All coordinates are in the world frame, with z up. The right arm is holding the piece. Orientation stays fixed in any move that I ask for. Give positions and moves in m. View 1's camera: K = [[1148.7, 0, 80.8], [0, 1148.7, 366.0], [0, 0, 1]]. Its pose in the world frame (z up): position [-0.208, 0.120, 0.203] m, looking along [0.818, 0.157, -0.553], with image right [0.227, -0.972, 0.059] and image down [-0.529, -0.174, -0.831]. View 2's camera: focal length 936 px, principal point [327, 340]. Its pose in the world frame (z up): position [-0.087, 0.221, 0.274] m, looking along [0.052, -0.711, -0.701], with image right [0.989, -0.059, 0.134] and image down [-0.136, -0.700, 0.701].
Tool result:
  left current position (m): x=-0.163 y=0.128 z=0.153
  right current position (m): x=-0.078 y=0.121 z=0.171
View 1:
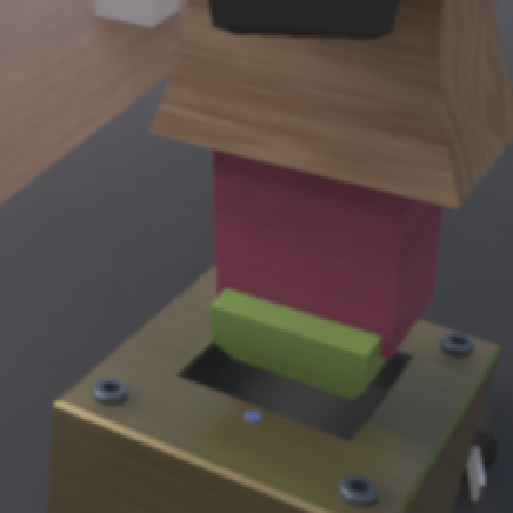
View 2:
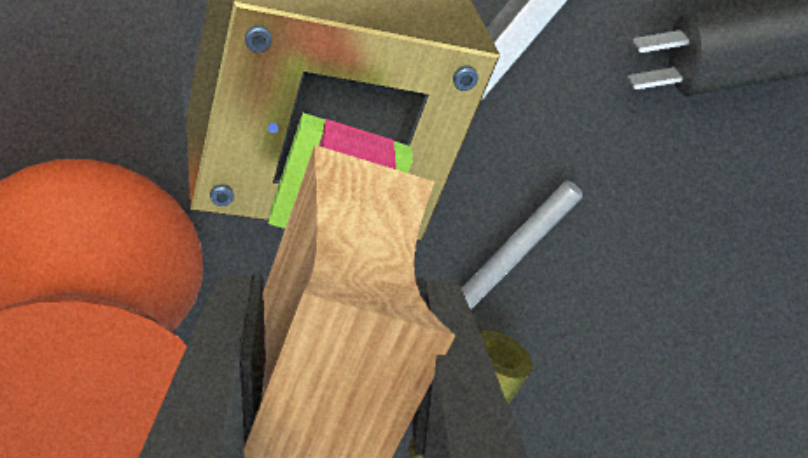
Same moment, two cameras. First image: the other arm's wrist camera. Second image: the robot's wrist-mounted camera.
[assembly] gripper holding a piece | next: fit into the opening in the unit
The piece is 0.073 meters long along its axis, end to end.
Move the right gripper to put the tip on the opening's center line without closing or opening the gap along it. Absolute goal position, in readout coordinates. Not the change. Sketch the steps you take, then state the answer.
Now at x=-0.078 y=0.121 z=0.171
Move by x=0.003 y=0.002 z=0.000
x: -0.078 + 0.003 = -0.075
y: 0.121 + 0.002 = 0.123
z: 0.171 + 0.000 = 0.171
Answer: x=-0.075 y=0.123 z=0.171
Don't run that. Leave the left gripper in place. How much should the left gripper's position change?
x=0.000 y=0.000 z=0.000
